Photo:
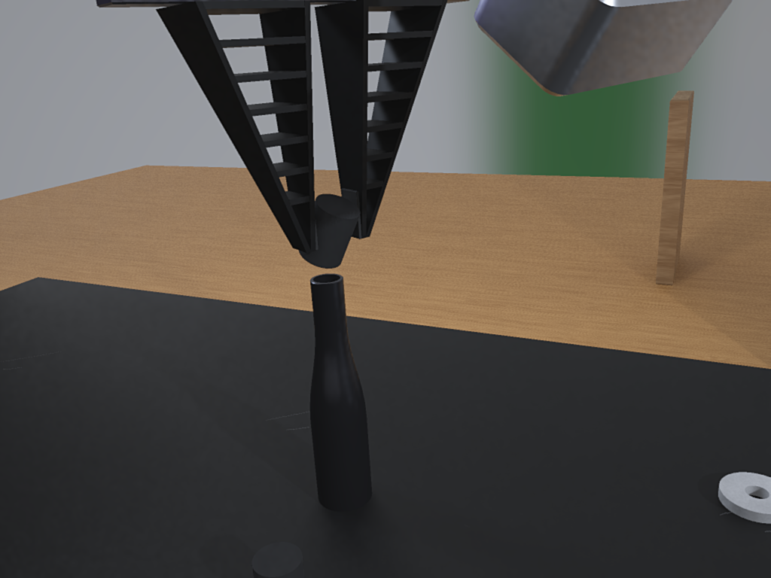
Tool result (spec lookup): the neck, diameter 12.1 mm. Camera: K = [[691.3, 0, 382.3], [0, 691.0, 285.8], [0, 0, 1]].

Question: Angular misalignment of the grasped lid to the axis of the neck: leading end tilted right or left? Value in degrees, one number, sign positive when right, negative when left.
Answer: -21

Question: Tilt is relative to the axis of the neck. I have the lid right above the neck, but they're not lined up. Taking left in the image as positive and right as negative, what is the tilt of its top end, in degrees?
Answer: -21°

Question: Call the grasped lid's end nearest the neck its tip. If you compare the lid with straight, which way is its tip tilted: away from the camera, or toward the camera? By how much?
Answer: Away from the camera, 16 degrees

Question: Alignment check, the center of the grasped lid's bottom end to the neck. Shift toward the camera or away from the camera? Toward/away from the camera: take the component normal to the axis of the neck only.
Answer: away
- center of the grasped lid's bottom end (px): [320, 255]
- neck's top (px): [326, 278]
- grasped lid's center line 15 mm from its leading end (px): [333, 220]
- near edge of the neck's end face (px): [327, 283]
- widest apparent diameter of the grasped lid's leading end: 45 px
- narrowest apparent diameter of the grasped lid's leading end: 22 px
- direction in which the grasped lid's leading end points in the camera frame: [-0.34, 0.79, 0.51]

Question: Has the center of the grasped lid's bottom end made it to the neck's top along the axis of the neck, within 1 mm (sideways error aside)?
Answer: no
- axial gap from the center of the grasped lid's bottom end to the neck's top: 10 mm
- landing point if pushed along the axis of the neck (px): [322, 281]
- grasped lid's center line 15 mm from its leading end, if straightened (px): [316, 214]
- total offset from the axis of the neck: 4 mm
